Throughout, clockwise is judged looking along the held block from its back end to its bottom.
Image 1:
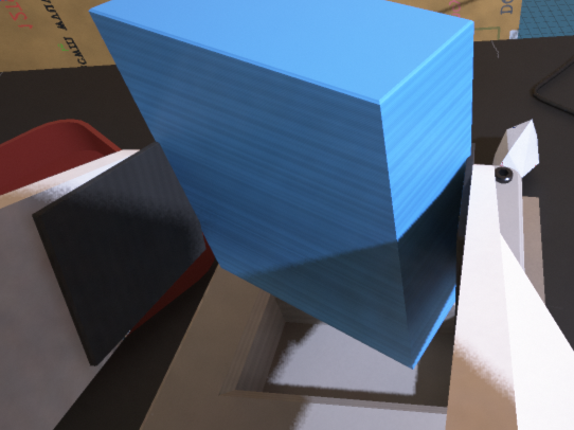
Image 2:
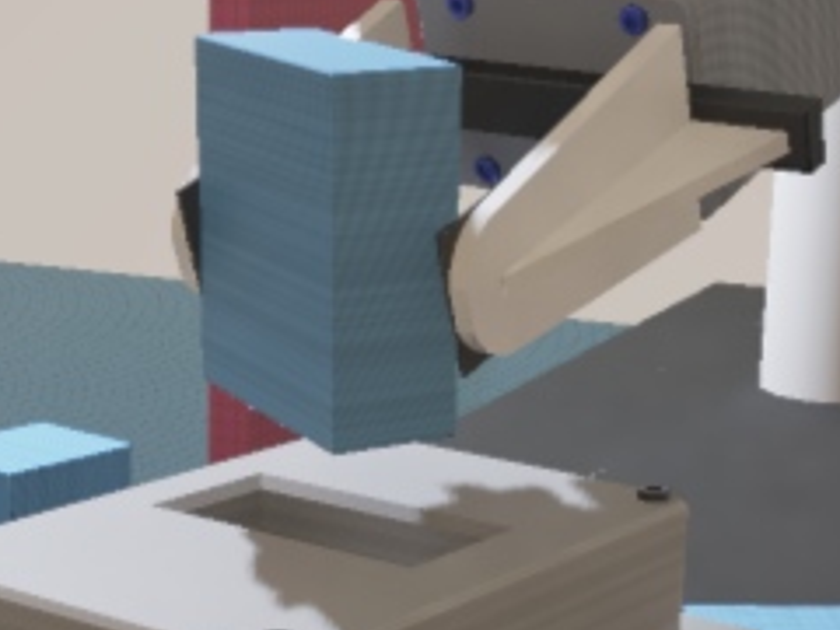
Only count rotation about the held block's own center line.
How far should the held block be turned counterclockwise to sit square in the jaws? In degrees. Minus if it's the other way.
+24

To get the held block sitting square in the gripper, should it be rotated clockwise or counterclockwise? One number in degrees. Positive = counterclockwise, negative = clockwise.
+24
